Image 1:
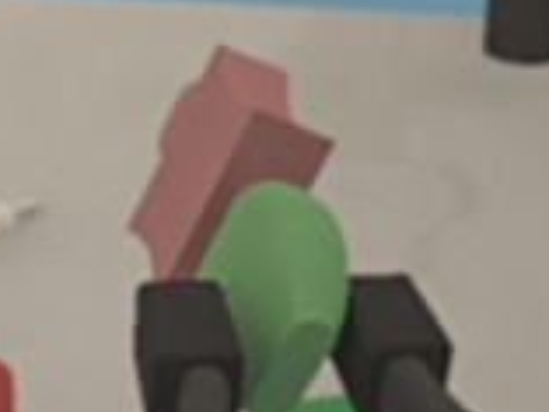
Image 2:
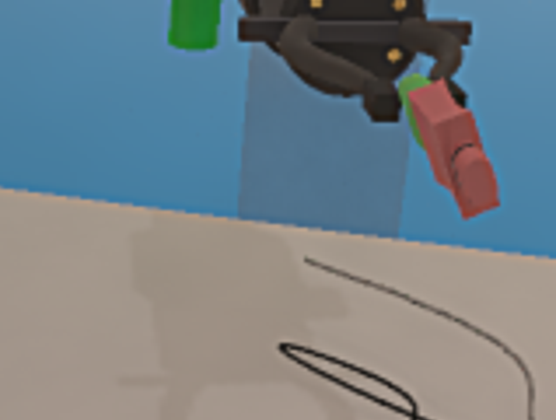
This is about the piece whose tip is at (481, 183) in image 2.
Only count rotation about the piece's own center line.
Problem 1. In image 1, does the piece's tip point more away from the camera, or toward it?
Away
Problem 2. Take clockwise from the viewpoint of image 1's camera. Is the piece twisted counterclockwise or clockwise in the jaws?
Clockwise
